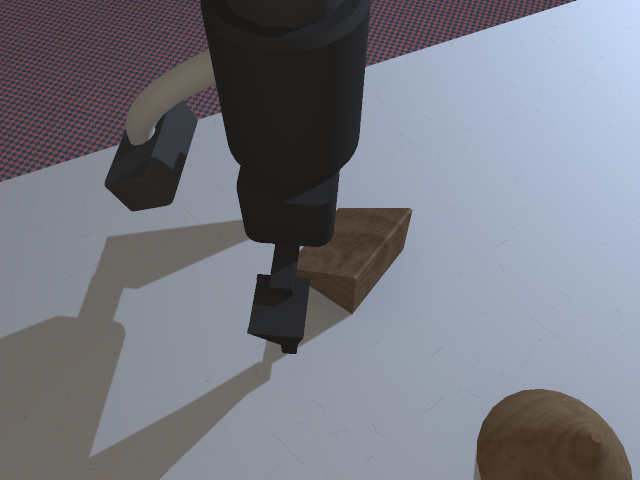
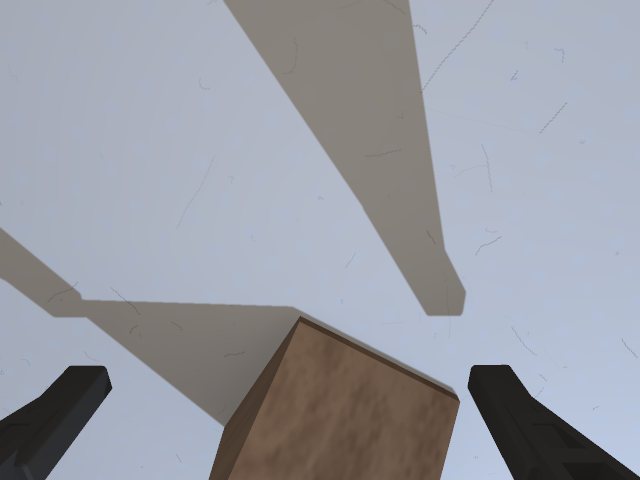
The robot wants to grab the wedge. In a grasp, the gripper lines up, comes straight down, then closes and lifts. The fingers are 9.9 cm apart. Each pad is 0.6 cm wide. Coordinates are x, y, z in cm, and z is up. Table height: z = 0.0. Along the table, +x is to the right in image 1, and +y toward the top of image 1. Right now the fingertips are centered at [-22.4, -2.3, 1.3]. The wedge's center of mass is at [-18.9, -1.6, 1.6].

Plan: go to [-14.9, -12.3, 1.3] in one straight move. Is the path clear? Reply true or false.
false
